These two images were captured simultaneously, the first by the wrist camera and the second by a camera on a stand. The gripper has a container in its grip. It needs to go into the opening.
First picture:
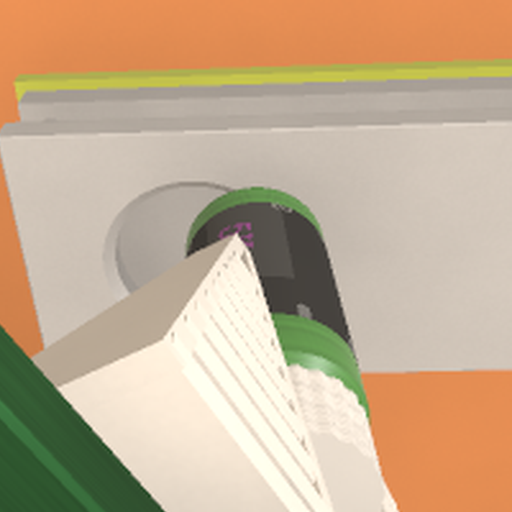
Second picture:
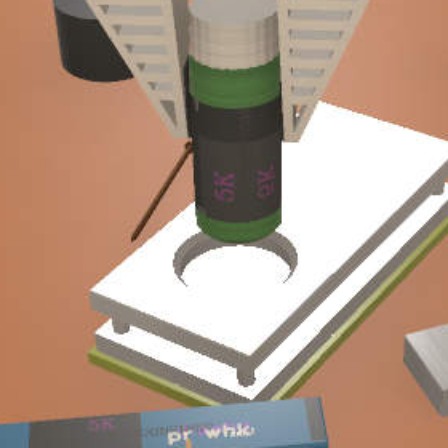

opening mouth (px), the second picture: (235, 260)
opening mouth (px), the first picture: (197, 266)
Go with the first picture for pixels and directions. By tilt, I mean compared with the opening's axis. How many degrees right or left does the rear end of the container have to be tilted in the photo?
4.6° left.
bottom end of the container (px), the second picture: (239, 225)
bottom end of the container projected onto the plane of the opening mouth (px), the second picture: (239, 233)
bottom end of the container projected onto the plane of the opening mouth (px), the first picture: (254, 236)
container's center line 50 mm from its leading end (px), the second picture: (235, 58)
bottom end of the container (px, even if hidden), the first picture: (254, 245)
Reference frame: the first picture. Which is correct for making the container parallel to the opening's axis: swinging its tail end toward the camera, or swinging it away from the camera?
away
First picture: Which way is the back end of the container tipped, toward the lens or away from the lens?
Toward the lens
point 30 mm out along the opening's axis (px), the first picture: (182, 367)
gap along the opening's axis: 3 mm
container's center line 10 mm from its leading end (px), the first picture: (258, 273)
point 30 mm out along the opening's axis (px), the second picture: (230, 168)
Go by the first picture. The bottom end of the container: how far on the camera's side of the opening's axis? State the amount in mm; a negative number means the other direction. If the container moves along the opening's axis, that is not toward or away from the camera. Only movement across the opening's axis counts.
+8
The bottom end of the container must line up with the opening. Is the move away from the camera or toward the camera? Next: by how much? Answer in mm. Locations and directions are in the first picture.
away, 8 mm
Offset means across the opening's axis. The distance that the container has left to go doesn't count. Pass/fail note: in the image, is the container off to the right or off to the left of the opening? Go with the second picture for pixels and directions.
Off to the right
